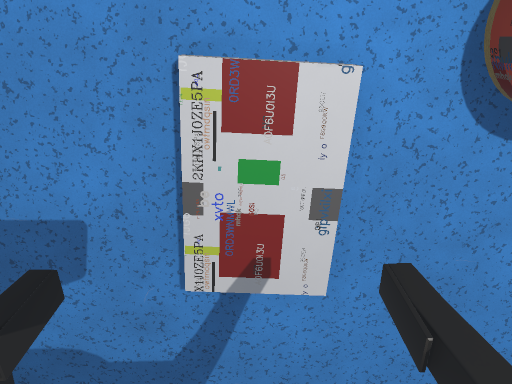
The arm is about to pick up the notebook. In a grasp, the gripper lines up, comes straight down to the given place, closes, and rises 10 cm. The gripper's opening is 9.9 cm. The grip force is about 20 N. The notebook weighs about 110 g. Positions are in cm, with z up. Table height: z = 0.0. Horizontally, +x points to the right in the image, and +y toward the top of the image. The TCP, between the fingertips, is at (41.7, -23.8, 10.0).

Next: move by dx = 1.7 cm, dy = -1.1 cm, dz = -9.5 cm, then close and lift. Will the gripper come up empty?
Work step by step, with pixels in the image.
Open fingertips: (178, 193) and (352, 190)
Their height above the table: 0.5 cm
Way in: clear.
The fingers overlap it by 0.7 cm from their tips.
Width at the pads: 8.7 cm
Once gripped, the pads press on it head-on.
Weight: about 110 g
Center of mass: (262, 188), 0.4 cm horizontally from the middle of where it's gripped
The pads can hold that.
Answer: No.
